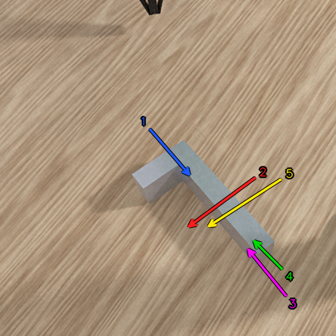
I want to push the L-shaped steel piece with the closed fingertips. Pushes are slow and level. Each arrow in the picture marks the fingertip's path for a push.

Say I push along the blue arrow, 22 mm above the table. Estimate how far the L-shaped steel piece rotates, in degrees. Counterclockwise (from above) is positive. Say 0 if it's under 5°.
0
